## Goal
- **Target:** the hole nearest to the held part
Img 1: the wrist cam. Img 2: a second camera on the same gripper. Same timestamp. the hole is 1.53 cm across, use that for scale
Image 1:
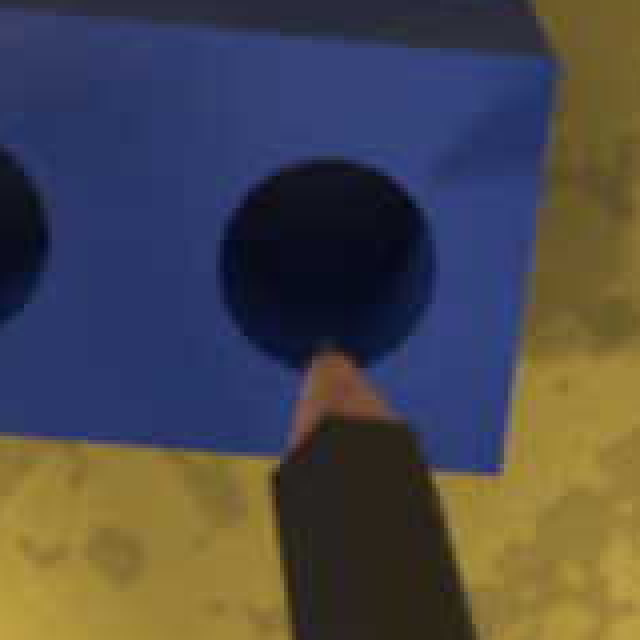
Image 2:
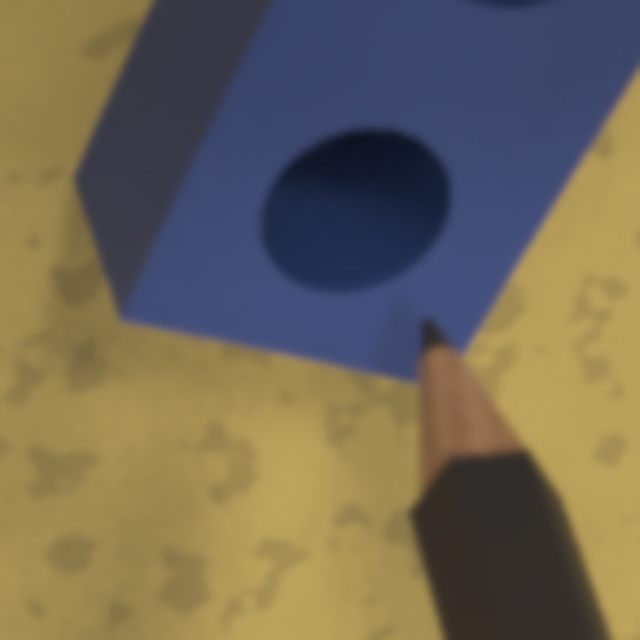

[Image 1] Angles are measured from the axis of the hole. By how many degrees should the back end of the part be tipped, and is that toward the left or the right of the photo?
3°, toward the left.
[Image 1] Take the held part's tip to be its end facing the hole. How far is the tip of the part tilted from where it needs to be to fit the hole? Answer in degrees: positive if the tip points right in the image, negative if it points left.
-3°
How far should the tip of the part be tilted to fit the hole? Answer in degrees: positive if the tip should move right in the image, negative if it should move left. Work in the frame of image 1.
+3°
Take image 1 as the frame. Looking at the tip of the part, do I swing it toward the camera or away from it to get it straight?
Away
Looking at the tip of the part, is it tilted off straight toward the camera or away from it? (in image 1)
Toward
